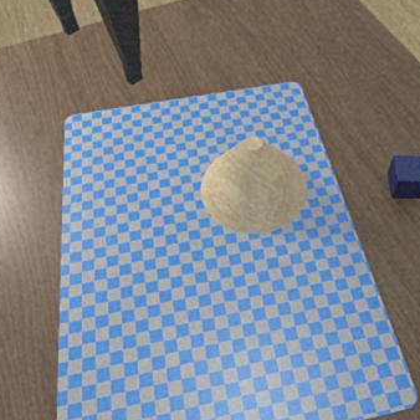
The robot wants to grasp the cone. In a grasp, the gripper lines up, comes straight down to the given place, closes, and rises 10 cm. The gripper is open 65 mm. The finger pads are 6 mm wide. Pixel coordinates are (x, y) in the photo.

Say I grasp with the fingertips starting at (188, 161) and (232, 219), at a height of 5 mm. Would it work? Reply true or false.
false
